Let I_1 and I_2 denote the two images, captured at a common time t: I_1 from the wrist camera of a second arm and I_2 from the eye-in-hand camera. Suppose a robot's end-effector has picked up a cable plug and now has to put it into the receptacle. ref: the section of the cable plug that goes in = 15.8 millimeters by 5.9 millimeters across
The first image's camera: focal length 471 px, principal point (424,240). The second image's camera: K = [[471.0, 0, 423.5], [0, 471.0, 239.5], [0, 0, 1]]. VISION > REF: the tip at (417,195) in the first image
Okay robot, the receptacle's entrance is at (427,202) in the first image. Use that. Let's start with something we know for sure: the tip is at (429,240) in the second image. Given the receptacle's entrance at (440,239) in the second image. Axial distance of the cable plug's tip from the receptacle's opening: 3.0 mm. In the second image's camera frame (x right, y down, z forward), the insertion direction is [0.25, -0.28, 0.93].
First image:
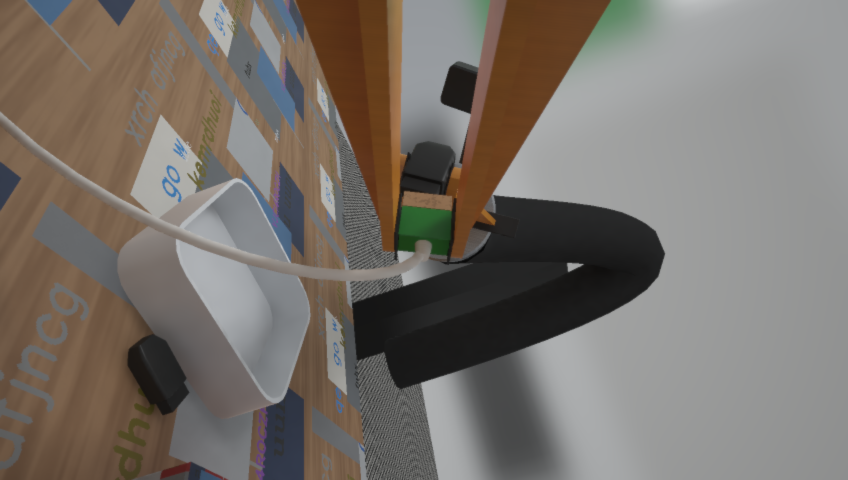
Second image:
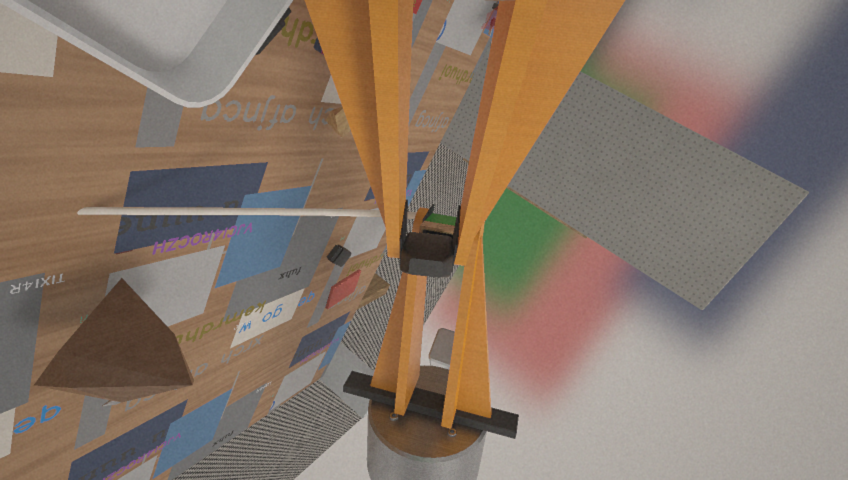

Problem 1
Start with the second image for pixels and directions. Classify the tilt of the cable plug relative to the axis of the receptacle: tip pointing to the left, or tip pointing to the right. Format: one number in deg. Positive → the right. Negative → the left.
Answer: -12.1
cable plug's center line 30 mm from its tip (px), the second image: (426,263)
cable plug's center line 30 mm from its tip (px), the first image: (435,155)
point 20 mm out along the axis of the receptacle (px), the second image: (429,253)
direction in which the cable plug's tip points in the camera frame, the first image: [-0.27, 0.69, -0.68]

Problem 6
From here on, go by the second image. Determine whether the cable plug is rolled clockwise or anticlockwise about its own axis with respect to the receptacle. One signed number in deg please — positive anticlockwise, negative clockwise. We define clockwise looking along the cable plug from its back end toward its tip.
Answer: 0.0
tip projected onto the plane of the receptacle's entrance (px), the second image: (430,238)
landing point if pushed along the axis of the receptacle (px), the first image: (416,200)
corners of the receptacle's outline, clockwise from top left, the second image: (422,229), (460,235), (458,250), (421,243)

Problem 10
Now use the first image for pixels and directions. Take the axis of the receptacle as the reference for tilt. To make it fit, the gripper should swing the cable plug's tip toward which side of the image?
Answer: Right

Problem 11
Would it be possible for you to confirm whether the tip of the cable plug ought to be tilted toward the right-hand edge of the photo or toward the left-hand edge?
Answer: It ought to be tilted toward the right-hand edge.
